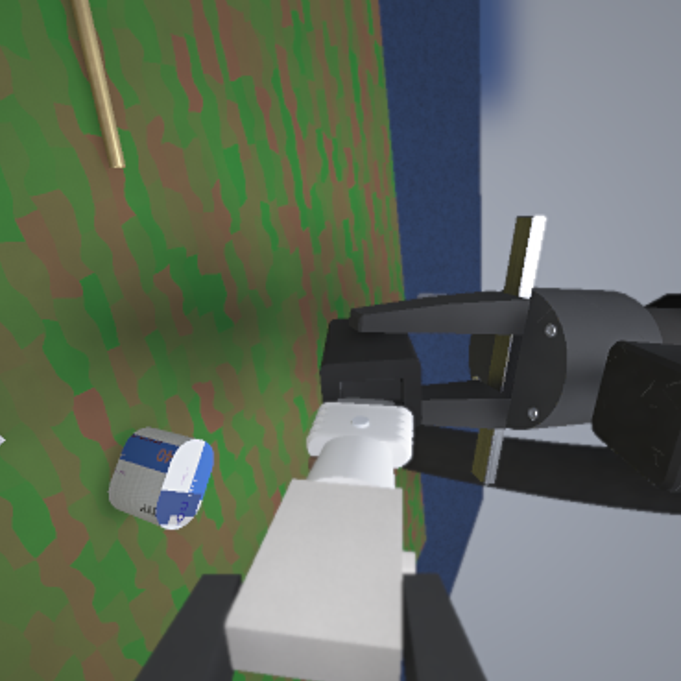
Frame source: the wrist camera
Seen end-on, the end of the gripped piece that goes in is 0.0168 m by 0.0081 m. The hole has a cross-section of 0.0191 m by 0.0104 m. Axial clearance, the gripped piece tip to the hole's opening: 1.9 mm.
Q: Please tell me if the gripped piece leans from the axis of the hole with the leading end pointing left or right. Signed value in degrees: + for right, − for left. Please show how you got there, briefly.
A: Leading end at [367, 404]
50 mm back along its center line: [341, 524]
If it were straight, that would be at [375, 510]
The difference has a component of 35.4 px left
At about 4.88 px/mm, that's 35.4 / 4.88 = 7.3 mm
Its back end leans asin(7.3 / 50) = 8° that way, so its leading end points right
Answer: 8

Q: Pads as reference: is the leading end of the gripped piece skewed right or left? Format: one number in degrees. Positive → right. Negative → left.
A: 8

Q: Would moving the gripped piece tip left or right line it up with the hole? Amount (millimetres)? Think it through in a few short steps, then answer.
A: Leading end at [367, 404], hole at [372, 396]
Gap along the axis ≈ 1.9 mm
Pushed straight in, it lands at [367, 401]
Its miss has a component of 5.9 px left
Scale that way ≈ 3.2 px/mm
Offset = 5.9 / 3.2 = 1.8 mm
Answer: 1.8 mm right

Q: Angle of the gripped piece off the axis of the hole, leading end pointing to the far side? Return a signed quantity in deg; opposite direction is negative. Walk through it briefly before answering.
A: Leading end at [367, 404]
50 mm back along its center line: [341, 524]
If it were straight, that would be at [375, 510]
The difference has a component of 13.8 px to the far side
At about 4.02 px/mm, that's 13.8 / 4.02 = 3.4 mm
Its back end leans asin(3.4 / 50) = 4° that way, so its leading end points to the near side
Answer: -4

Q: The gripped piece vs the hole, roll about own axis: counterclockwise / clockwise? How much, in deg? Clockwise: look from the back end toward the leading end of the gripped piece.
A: 4 deg clockwise

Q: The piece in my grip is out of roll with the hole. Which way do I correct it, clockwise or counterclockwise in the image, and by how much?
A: Counterclockwise, by 4°.

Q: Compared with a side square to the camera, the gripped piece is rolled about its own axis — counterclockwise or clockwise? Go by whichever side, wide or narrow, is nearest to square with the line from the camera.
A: Counterclockwise

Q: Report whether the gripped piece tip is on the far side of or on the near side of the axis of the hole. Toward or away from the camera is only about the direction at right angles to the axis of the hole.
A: Far side

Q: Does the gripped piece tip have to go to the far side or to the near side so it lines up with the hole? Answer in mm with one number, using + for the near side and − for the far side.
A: 1.8

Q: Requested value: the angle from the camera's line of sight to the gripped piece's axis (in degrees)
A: 30

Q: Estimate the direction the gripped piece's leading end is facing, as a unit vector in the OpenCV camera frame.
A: [0.13, -0.41, 0.90]

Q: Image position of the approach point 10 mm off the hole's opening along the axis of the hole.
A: [374, 410]

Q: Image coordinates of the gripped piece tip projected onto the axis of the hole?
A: [373, 398]
